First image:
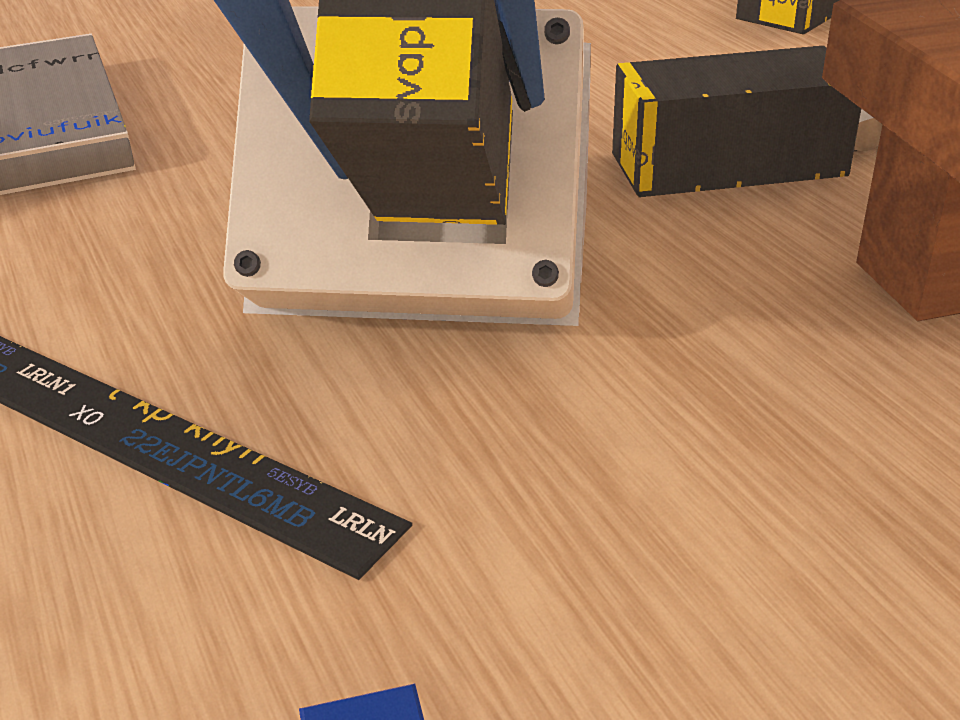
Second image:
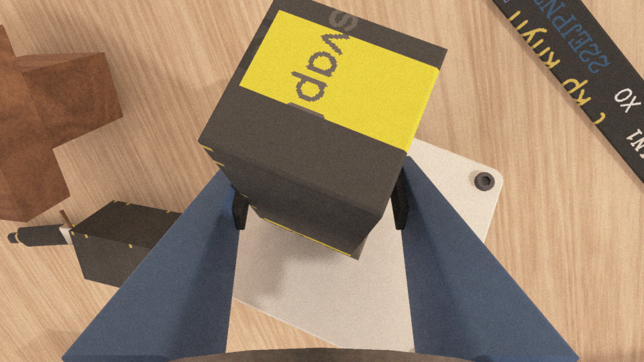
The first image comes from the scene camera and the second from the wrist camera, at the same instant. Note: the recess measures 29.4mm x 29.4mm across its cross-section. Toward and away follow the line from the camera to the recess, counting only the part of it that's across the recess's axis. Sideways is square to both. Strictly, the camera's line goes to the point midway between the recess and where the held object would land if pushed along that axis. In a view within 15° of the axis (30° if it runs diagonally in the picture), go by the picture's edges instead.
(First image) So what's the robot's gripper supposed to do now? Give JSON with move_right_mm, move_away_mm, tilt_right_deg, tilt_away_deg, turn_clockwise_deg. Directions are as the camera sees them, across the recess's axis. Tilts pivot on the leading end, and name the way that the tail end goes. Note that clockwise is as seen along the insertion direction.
{"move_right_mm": -2.0, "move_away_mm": -0.9, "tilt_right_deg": 0, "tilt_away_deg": 0, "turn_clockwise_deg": 0}
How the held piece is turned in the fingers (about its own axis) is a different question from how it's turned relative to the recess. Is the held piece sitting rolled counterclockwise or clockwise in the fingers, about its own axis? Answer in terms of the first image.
clockwise
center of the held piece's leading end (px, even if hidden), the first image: [445, 161]
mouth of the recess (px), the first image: [440, 174]
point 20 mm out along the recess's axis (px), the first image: [427, 143]
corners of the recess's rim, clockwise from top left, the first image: [377, 107], [513, 109], [505, 244], [367, 239]
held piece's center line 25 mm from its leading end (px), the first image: [428, 118]
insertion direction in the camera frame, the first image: [0.09, 0.15, 0.98]
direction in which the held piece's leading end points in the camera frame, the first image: [0.10, 0.15, 0.98]
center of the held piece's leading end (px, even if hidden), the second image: [323, 193]
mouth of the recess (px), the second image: [330, 193]
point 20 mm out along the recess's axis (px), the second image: [331, 174]
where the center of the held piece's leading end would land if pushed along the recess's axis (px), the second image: [323, 196]
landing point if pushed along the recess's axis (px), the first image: [447, 167]
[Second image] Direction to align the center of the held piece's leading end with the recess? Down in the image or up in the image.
up
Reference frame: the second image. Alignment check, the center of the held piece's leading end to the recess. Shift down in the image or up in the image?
up
